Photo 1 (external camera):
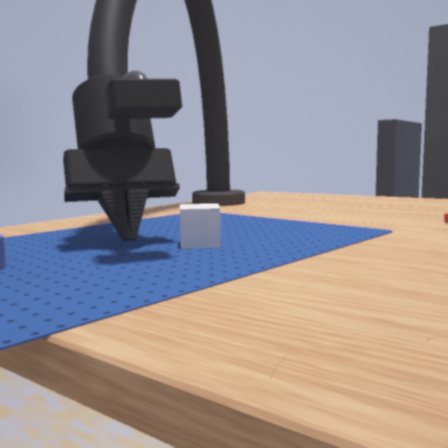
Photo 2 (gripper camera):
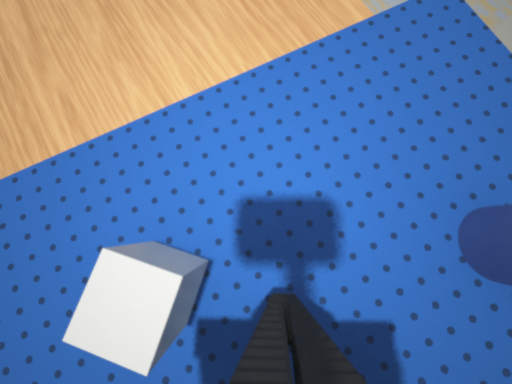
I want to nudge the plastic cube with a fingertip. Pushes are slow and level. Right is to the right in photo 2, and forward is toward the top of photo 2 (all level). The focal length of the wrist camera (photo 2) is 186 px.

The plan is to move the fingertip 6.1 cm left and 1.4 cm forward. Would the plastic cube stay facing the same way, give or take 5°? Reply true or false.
false

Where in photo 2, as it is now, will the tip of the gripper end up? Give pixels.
[168, 266]

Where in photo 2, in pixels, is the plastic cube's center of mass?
[150, 292]
